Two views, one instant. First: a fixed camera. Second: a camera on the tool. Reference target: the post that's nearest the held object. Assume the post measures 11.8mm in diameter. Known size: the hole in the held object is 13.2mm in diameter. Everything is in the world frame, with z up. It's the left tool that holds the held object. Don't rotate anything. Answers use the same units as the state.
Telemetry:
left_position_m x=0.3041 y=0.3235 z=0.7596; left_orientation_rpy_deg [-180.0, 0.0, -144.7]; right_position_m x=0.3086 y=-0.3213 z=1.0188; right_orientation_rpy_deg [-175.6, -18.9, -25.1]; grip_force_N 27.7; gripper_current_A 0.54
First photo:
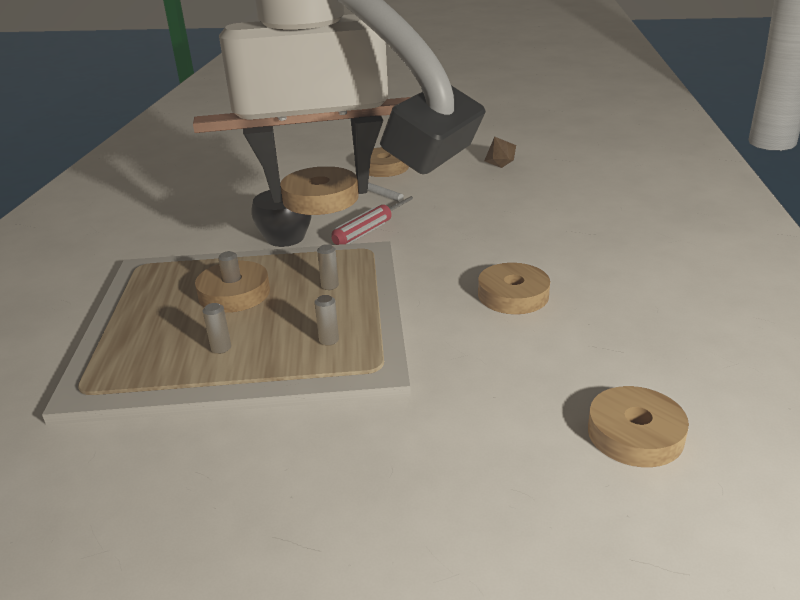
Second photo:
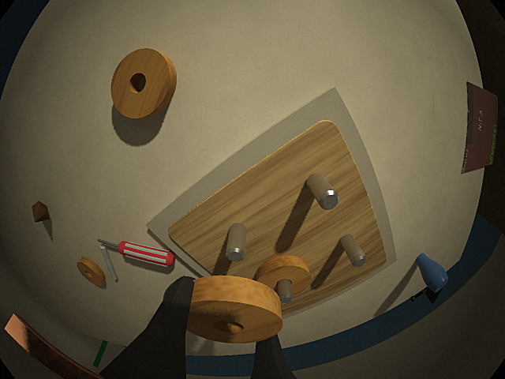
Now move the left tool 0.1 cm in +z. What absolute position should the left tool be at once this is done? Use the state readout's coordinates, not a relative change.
x=0.3041 y=0.3235 z=0.7606
